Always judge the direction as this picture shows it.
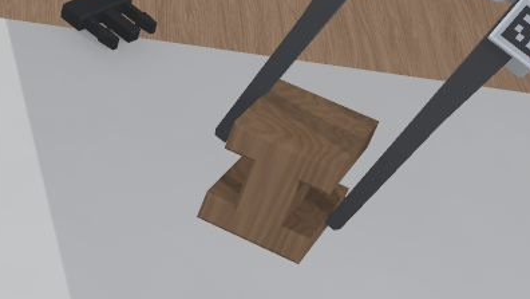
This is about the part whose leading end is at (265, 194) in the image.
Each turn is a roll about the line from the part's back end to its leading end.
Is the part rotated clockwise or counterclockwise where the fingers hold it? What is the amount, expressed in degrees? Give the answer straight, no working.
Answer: counterclockwise, 16 degrees
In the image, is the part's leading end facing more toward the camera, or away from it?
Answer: toward
